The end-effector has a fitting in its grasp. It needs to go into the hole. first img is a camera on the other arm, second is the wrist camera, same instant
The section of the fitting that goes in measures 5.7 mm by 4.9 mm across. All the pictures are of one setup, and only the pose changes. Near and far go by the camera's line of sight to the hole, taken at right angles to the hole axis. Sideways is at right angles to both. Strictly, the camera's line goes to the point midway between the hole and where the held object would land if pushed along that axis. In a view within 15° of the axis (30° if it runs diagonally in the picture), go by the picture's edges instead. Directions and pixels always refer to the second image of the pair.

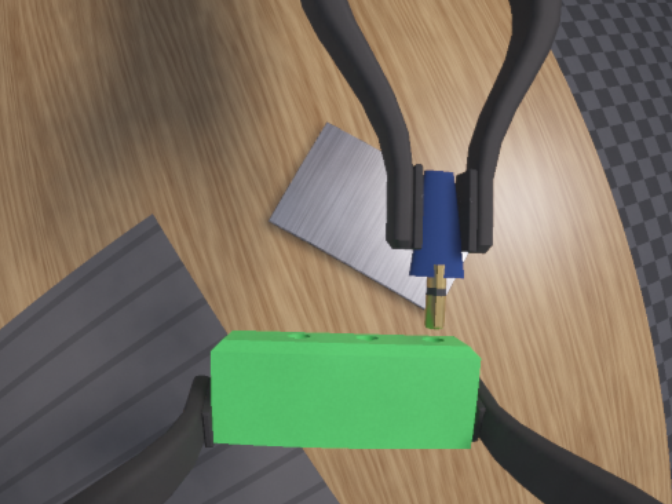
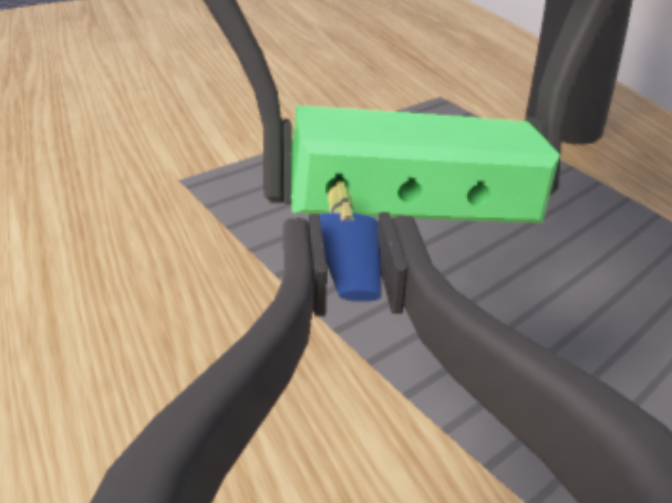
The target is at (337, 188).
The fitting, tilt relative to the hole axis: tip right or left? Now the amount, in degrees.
0 degrees

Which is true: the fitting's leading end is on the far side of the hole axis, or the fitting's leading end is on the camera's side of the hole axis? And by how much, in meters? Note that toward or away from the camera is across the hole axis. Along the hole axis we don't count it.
far side, 0.0001 m

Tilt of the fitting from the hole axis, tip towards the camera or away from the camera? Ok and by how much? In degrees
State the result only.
0 degrees

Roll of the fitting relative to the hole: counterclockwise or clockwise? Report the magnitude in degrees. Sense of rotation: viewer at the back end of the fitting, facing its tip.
0 degrees

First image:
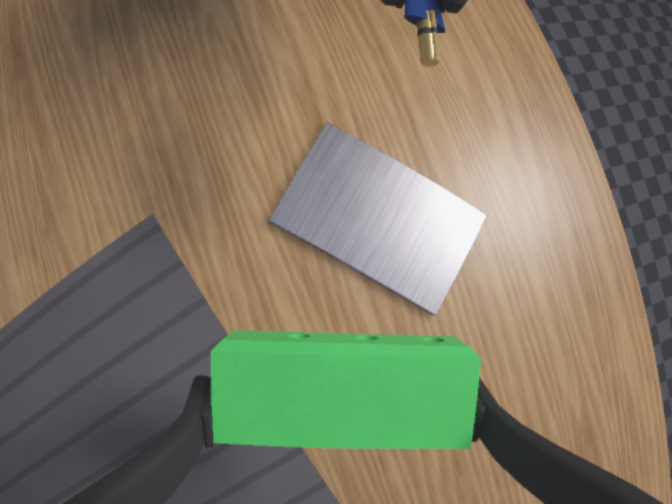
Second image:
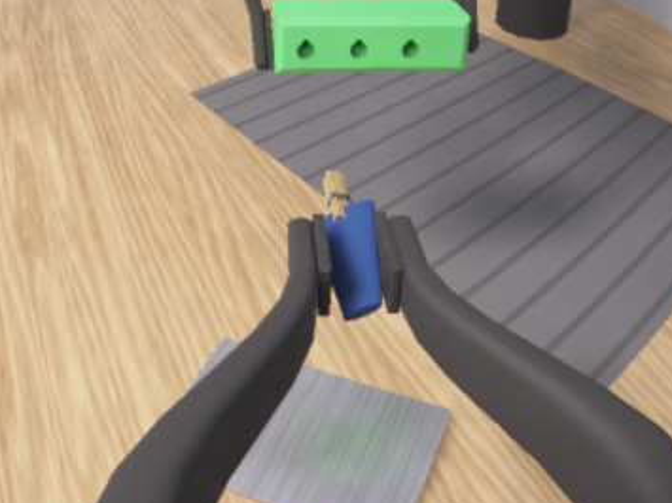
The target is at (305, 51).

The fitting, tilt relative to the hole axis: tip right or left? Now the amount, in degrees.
0 degrees

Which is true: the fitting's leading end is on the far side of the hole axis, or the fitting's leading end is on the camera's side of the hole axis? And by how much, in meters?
far side, 0.0037 m

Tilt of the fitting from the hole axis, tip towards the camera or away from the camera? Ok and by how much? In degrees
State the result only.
towards, 7 degrees

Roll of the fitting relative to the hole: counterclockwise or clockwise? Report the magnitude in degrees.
counterclockwise, 30 degrees

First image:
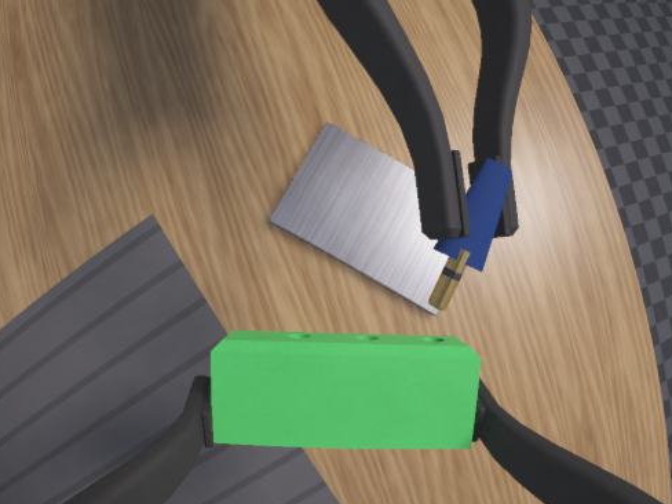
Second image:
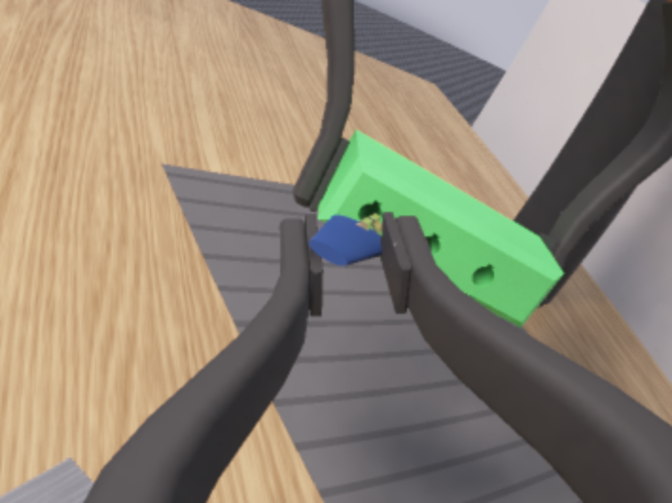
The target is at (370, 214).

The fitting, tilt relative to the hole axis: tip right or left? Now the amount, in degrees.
right, 12 degrees

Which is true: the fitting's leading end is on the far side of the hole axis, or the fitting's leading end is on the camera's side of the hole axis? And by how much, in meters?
camera's side, 0.0002 m

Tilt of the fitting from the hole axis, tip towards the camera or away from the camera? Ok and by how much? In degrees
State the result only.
away, 19 degrees

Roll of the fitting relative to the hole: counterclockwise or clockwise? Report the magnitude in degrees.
counterclockwise, 4 degrees

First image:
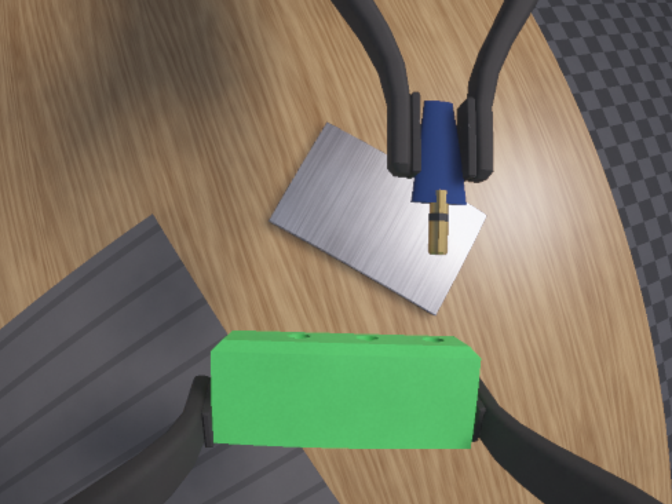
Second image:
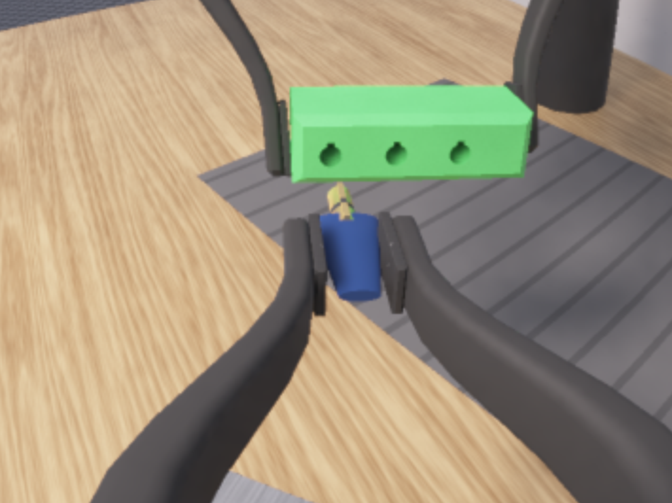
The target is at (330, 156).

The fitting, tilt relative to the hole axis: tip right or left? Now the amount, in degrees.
0 degrees

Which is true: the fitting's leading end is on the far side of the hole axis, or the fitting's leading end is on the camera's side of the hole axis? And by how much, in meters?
0.0000 m

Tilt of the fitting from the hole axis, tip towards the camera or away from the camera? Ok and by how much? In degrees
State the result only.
0 degrees

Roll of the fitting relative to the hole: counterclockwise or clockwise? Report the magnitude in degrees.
0 degrees

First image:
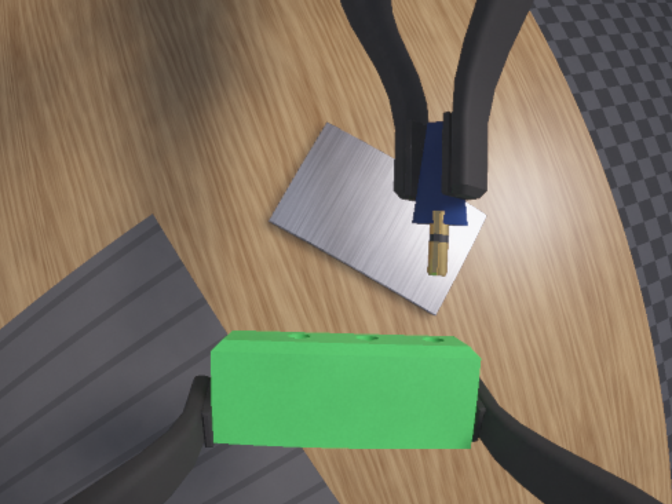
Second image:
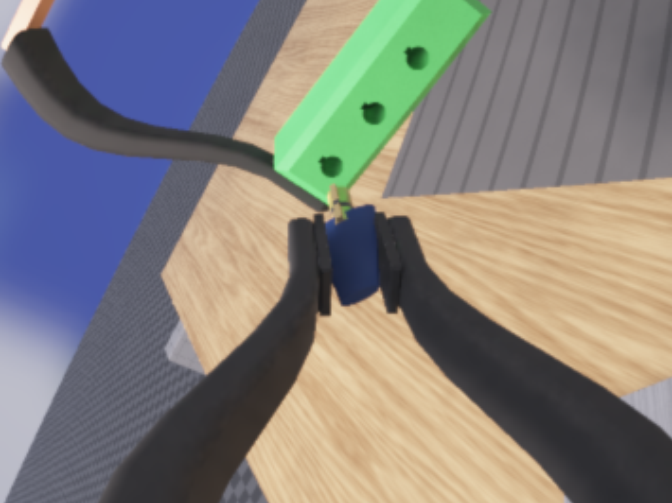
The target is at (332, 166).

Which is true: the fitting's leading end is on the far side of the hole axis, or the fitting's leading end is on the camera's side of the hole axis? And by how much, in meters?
far side, 0.0001 m

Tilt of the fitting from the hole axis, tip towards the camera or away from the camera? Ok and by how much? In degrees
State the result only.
towards, 2 degrees

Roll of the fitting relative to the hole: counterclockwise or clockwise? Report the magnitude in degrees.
clockwise, 24 degrees

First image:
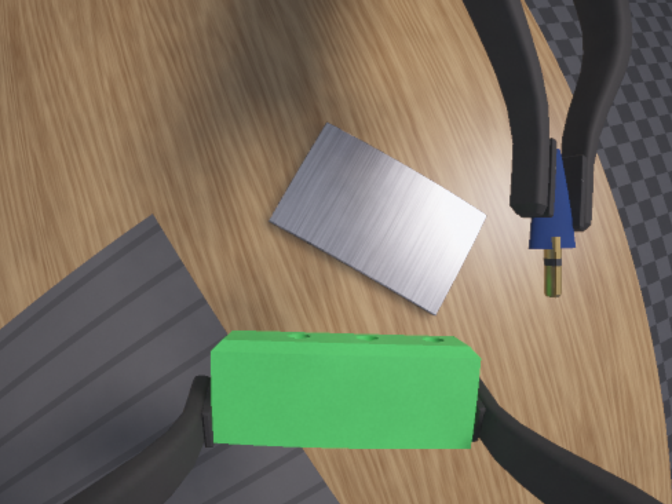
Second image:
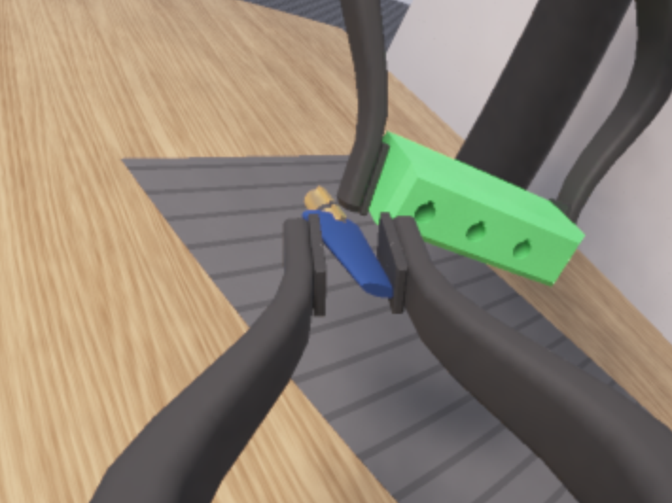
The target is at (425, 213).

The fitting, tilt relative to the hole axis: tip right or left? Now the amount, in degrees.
left, 7 degrees

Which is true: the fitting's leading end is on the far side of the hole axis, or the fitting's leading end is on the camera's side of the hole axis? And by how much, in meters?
camera's side, 0.0254 m

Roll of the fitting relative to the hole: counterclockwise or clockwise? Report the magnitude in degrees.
clockwise, 1 degree
